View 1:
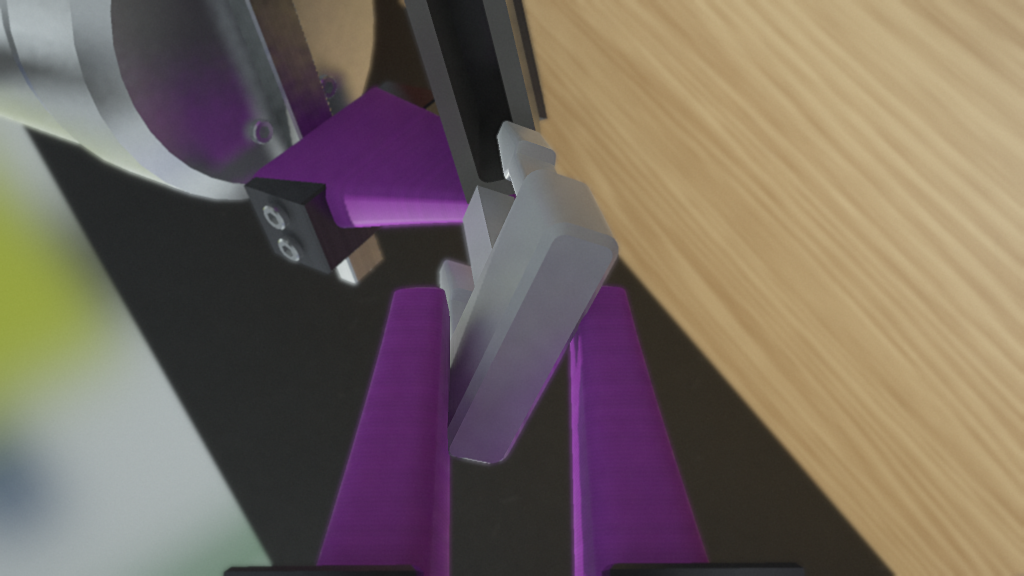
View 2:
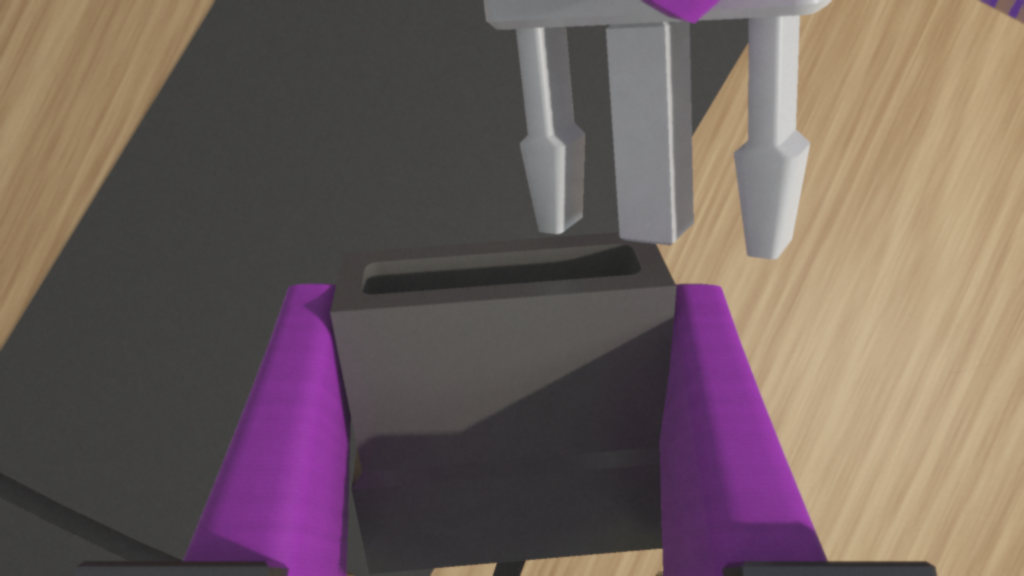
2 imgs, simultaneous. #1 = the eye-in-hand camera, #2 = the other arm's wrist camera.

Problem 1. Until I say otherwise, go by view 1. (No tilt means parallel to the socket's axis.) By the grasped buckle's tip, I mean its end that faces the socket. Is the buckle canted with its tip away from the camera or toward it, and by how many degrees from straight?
Tip away from the camera, 5°

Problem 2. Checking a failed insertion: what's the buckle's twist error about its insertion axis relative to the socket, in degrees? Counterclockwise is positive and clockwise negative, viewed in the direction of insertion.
-37°

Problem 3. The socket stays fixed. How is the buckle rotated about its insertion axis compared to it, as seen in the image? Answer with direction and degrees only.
clockwise 37 degrees

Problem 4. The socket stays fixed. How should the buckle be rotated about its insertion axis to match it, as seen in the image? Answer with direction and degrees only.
counterclockwise 37 degrees

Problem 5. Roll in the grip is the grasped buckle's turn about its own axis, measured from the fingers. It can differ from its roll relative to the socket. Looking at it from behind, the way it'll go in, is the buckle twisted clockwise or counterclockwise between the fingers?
clockwise

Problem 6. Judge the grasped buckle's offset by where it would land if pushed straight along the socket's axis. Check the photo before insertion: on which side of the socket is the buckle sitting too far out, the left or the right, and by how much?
The right, 1 mm

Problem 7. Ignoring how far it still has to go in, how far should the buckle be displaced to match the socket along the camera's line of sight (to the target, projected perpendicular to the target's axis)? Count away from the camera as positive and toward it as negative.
-19 mm

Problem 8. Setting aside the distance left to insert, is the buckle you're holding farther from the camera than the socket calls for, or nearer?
Farther

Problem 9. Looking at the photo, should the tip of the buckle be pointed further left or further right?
It should be pointed further right.

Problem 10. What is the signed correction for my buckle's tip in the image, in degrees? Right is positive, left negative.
6°
